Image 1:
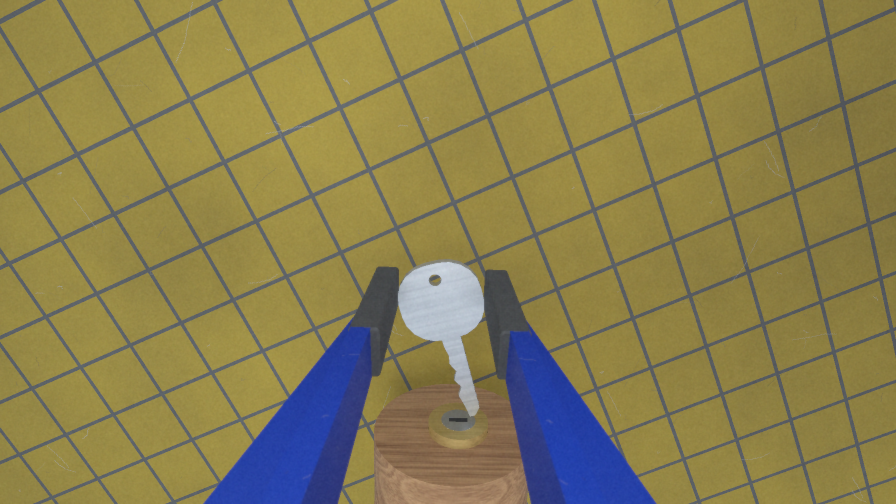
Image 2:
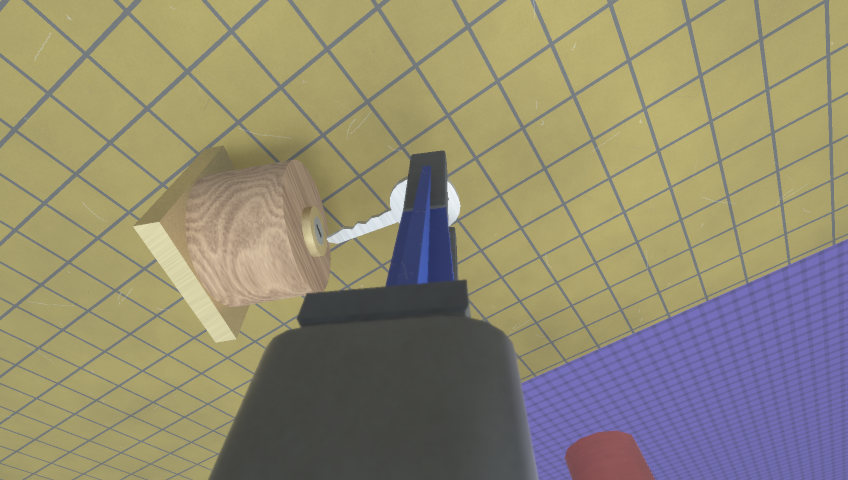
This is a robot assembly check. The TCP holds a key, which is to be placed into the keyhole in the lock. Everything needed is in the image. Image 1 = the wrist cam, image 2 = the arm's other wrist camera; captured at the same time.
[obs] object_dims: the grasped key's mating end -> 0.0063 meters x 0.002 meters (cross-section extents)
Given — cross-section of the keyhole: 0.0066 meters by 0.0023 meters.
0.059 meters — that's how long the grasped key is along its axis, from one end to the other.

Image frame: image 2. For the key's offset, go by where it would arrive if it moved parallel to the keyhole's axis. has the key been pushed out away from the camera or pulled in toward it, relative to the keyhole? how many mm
pushed out away from the camera, 2.6 mm
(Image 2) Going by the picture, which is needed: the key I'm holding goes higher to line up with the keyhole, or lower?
higher
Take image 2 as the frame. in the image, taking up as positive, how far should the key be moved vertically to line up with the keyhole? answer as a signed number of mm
+4.2 mm
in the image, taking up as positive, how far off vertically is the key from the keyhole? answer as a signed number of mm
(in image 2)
-4.2 mm
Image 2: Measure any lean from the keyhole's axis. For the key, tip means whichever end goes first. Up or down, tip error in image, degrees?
Down 9°
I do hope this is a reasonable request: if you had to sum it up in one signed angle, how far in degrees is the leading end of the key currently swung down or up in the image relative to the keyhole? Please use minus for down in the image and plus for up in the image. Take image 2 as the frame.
-9°
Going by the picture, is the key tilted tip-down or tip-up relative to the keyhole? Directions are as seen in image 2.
tip-down
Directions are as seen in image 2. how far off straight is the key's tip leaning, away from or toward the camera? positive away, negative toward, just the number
+14°
